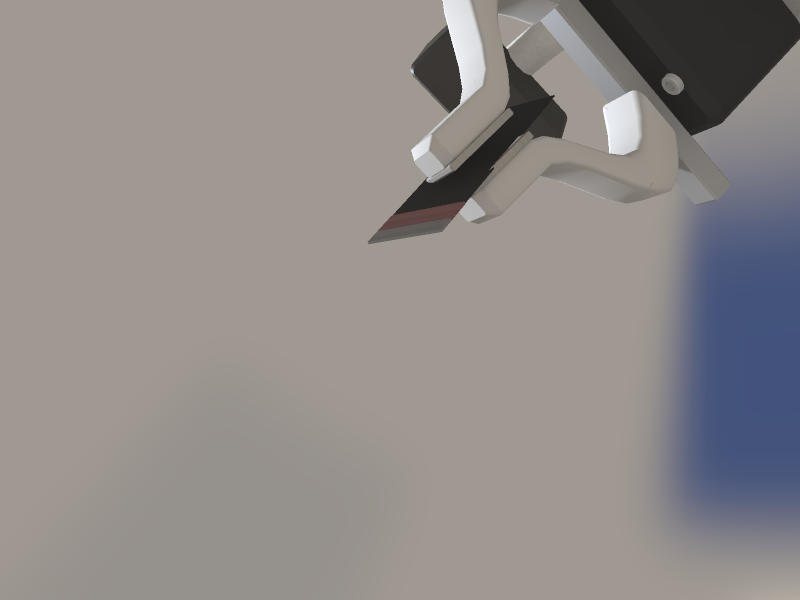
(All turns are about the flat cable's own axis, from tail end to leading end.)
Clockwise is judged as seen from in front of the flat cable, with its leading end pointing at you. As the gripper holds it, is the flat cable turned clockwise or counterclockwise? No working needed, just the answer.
clockwise
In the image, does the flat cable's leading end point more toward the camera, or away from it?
toward
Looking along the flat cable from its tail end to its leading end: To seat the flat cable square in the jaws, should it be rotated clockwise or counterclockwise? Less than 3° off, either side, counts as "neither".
clockwise
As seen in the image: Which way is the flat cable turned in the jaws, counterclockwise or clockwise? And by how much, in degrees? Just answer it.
clockwise, 20°
